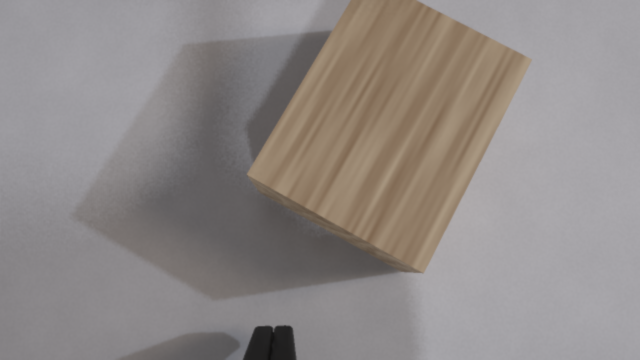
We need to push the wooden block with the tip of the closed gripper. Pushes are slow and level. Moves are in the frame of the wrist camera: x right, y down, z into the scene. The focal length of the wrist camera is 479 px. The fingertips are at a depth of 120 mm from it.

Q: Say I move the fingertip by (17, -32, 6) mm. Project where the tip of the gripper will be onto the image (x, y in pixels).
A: (343, 204)

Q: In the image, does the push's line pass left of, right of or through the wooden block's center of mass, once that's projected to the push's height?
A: Through it

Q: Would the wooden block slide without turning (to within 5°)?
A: Yes
